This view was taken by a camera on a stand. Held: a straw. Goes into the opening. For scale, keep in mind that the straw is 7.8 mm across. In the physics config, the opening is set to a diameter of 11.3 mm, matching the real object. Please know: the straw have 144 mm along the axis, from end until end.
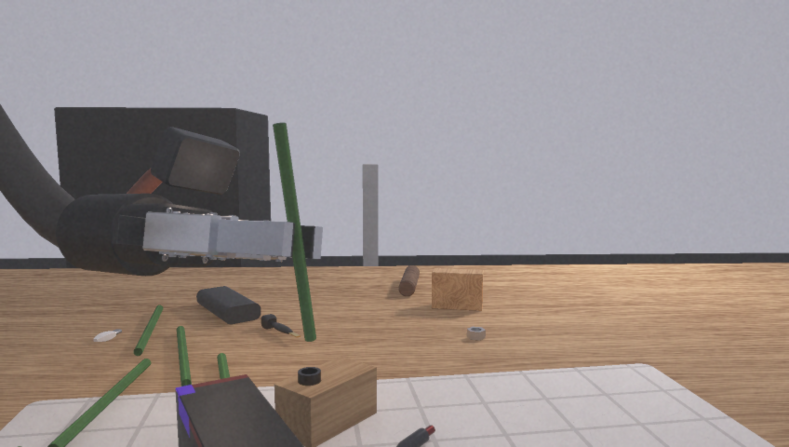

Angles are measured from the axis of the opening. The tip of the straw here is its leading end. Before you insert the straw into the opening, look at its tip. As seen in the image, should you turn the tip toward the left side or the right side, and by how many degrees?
The left side, 6 degrees
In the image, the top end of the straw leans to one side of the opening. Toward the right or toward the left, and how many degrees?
Toward the left, 6°
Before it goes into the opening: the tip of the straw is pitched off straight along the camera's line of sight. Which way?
Away from the lens
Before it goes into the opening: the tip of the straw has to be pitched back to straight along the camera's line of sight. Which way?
Toward the lens
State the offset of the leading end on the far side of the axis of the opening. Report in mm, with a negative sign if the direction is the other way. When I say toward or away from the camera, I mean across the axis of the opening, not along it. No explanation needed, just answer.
0.5
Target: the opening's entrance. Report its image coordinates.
(309, 371)
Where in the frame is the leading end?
(310, 338)
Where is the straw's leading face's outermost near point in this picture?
(310, 341)
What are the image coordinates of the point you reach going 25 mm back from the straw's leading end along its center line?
(305, 305)
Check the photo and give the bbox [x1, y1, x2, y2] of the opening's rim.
[300, 367, 317, 374]
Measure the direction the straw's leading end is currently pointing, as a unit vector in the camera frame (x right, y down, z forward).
[0.07, 0.93, 0.37]
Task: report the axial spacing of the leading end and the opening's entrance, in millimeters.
22.3 mm
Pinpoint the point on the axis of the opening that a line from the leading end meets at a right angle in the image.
(308, 338)
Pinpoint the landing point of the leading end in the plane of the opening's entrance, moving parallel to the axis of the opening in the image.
(311, 370)
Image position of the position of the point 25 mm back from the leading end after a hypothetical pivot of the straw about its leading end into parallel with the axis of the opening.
(309, 302)
